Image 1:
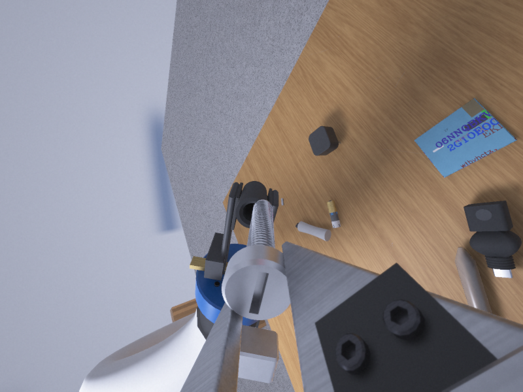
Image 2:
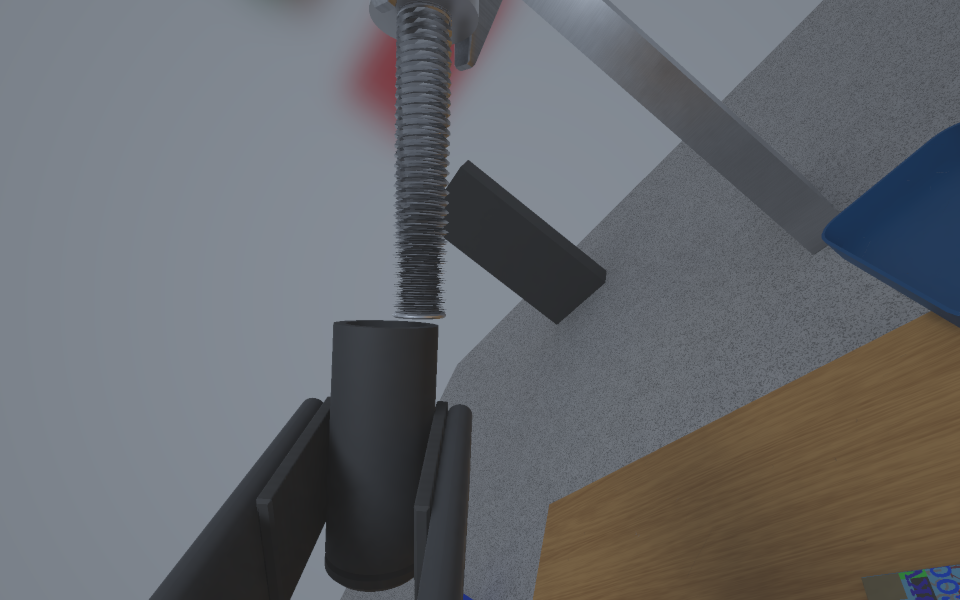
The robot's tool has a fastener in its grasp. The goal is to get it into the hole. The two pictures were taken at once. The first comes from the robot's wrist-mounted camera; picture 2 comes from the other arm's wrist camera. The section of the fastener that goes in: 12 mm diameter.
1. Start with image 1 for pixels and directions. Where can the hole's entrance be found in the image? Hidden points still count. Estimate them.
[252, 213]
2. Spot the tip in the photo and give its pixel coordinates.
[262, 208]
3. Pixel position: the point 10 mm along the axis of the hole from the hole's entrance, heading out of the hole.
[251, 219]
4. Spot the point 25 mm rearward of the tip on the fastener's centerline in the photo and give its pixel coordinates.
[261, 225]
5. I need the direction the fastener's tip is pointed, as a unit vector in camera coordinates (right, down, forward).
[0.02, -0.30, 0.95]
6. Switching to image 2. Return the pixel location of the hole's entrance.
[387, 323]
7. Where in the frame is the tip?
[419, 317]
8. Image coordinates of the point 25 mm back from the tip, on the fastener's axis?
[421, 201]
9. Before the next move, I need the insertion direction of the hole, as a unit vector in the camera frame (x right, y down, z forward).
[-0.04, 1.00, 0.02]
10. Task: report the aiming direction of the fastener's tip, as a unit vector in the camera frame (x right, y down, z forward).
[-0.02, 1.00, 0.04]
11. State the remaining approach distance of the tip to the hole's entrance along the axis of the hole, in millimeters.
1 mm
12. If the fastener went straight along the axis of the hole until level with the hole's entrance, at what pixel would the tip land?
[419, 323]
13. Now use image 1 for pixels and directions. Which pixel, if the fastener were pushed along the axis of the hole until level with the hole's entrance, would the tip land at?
[262, 207]
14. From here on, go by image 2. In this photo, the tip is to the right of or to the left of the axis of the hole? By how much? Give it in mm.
7 mm right
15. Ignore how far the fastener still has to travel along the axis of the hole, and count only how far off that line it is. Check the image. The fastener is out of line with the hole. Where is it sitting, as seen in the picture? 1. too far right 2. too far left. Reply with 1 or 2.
1
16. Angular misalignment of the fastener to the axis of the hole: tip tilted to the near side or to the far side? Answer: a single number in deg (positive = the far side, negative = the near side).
+1
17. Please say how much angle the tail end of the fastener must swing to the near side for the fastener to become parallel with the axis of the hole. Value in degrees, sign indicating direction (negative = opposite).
-1
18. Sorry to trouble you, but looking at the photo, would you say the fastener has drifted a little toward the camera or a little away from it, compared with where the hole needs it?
away
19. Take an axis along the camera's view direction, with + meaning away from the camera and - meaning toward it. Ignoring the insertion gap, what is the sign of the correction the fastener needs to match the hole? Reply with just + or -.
-
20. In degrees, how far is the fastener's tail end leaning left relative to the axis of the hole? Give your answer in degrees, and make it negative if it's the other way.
+1
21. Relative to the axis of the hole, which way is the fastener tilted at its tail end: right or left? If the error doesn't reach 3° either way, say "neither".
neither
